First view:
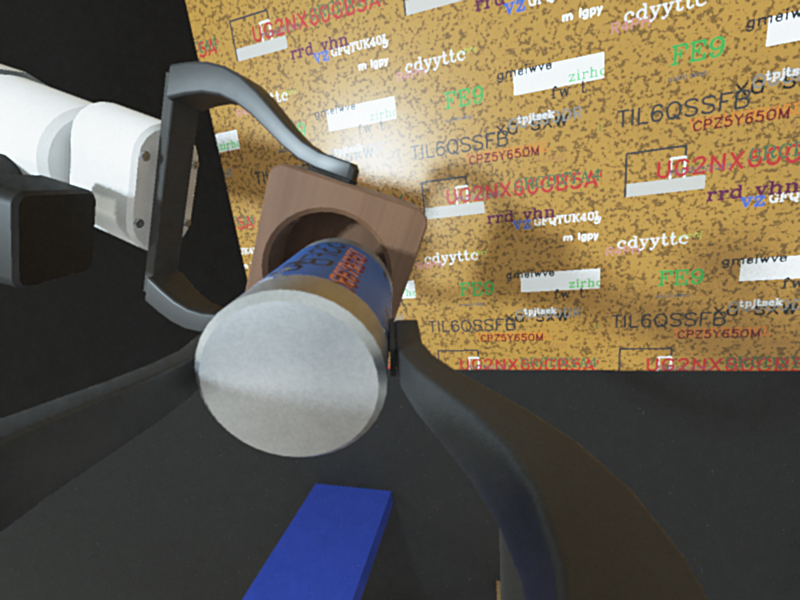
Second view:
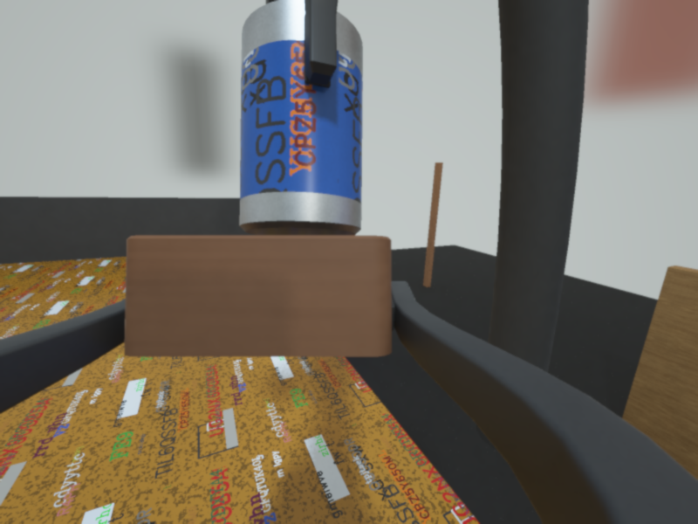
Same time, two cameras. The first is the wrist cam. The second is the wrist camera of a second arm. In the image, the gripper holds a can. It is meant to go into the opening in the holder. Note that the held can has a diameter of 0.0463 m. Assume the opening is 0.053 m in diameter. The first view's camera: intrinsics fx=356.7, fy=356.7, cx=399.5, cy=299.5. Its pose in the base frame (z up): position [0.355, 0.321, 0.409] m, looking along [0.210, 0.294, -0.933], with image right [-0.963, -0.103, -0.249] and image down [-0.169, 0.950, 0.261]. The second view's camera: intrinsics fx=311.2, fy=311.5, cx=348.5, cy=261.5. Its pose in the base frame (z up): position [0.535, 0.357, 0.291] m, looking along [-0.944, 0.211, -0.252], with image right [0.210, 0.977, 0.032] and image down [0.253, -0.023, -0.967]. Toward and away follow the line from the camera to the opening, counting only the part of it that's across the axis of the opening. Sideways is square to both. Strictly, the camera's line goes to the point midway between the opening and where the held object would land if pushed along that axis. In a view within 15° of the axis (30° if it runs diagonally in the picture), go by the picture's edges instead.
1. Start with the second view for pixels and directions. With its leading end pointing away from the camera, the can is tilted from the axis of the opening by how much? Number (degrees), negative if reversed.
1.6
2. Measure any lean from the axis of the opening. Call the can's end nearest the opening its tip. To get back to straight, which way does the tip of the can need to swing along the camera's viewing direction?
Toward the camera
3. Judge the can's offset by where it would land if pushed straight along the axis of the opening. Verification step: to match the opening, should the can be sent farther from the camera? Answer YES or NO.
NO
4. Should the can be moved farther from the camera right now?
No
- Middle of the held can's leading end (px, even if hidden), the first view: [339, 290]
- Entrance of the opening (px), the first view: [327, 273]
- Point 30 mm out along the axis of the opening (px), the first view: [313, 294]
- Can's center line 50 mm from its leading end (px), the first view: [313, 340]
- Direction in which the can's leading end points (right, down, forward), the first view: [0.00, -0.33, 0.95]
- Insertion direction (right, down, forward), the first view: [-0.03, -0.33, 0.94]
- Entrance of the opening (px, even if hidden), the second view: [287, 245]
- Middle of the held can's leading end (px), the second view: [302, 233]
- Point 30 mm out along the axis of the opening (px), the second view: [288, 164]
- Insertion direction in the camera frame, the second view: [0.00, 1.00, -0.03]
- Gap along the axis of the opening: 5.2 mm
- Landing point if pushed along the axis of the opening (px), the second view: [302, 247]
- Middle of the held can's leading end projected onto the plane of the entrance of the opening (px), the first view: [341, 287]
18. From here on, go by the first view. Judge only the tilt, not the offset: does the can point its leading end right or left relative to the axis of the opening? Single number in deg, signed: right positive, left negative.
1.4
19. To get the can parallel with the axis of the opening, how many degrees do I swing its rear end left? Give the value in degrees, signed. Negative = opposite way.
-1.4
